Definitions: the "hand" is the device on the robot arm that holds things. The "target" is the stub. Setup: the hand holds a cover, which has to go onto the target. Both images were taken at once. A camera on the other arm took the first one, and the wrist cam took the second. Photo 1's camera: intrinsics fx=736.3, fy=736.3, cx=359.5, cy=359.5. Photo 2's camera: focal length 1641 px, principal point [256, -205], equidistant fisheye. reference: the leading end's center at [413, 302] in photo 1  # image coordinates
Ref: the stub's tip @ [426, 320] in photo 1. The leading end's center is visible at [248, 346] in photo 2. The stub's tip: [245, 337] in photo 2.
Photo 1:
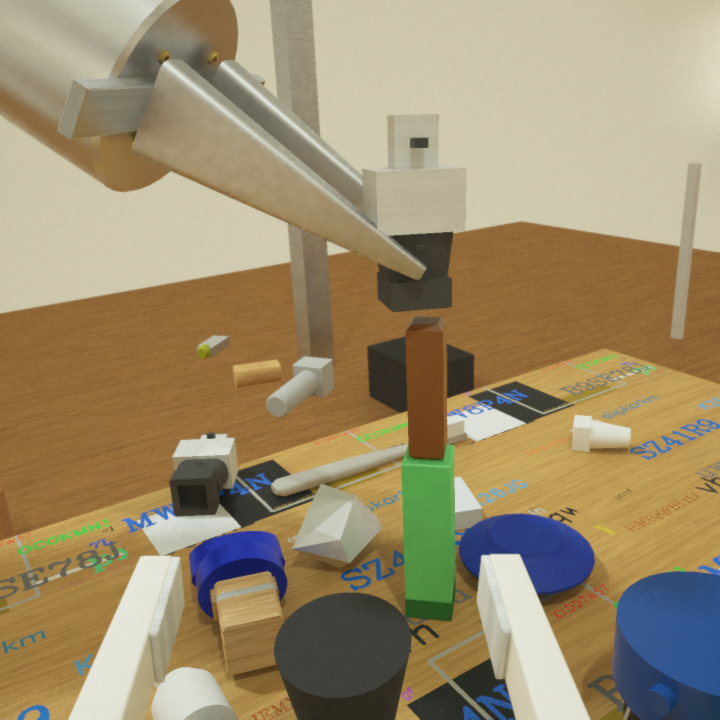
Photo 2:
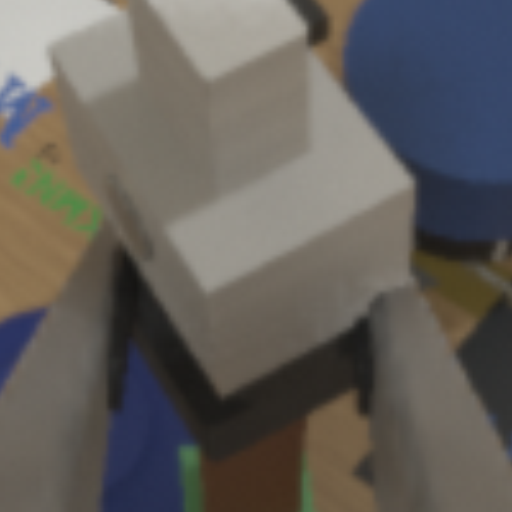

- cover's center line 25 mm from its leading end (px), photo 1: [413, 235]
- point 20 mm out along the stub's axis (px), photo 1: [425, 267]
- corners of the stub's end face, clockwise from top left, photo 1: [414, 316], [440, 316], [437, 324], [411, 324]
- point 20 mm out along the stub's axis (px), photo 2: [244, 258]
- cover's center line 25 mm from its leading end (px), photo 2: [236, 239]
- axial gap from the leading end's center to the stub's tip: 0.67 cm
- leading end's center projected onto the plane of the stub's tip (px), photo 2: [248, 371]
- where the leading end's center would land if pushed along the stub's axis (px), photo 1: [414, 320]
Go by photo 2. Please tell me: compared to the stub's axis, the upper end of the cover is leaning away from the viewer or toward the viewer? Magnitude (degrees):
0°
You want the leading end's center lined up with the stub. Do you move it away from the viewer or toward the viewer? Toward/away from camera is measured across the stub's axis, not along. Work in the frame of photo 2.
away
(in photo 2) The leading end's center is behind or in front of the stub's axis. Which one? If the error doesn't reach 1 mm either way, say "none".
in front
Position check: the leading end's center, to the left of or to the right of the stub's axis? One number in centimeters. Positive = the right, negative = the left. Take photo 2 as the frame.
0.03
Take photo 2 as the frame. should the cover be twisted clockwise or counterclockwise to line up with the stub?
clockwise
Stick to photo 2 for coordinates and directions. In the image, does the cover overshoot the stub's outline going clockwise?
No.
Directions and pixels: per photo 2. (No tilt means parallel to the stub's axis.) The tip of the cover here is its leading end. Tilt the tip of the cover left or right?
Left
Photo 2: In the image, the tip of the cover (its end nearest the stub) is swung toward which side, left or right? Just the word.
right
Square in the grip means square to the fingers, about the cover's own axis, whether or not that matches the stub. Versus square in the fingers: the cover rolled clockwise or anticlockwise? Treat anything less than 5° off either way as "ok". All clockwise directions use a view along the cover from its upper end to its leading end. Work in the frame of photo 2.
anticlockwise
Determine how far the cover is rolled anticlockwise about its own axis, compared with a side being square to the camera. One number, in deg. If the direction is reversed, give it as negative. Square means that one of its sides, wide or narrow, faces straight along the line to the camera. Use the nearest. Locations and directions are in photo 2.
25
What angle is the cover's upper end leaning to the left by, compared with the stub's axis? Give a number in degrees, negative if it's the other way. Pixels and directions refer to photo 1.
-1
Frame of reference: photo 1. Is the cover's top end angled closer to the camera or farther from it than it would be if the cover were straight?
It's angled farther from the camera.
